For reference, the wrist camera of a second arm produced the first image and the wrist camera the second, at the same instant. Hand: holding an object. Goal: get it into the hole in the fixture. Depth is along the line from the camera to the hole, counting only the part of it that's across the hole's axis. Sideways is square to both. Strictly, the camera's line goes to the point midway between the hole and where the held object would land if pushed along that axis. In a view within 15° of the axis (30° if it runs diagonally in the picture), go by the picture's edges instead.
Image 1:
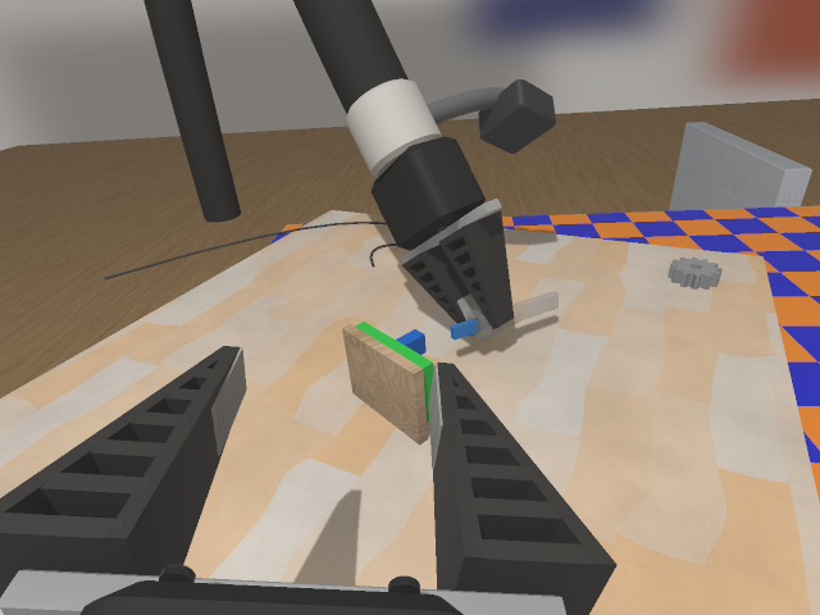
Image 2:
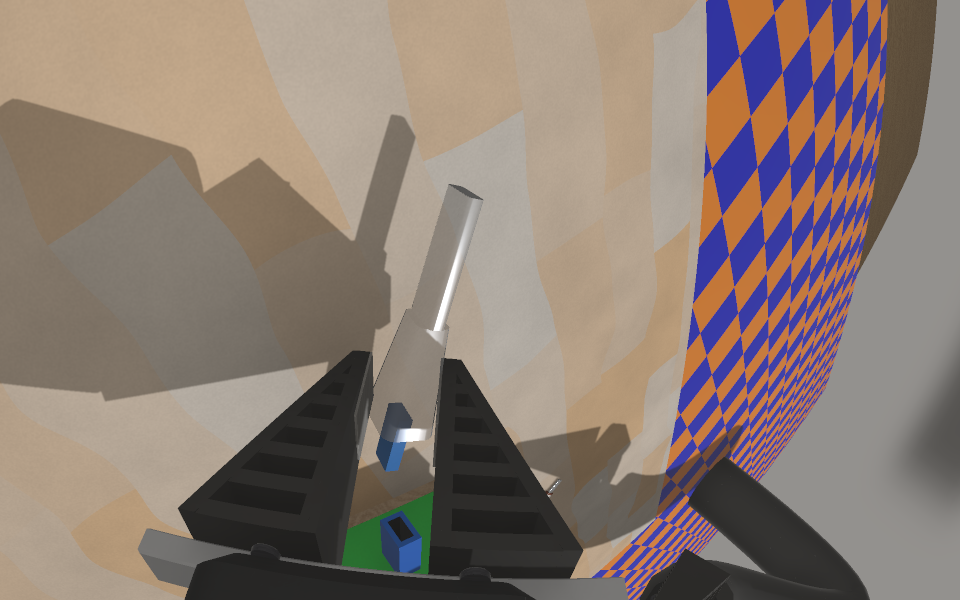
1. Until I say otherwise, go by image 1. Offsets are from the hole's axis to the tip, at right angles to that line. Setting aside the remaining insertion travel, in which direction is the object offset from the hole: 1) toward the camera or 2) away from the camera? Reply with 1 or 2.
2
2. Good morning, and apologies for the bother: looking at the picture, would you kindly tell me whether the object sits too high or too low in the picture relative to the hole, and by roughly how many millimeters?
Too low, by 5.4 mm
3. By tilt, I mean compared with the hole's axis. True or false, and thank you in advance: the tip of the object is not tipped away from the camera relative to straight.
False
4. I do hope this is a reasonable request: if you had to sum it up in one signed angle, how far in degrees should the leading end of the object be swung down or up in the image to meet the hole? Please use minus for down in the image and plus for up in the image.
-11.1°
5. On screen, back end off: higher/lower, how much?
Lower, 11.1°
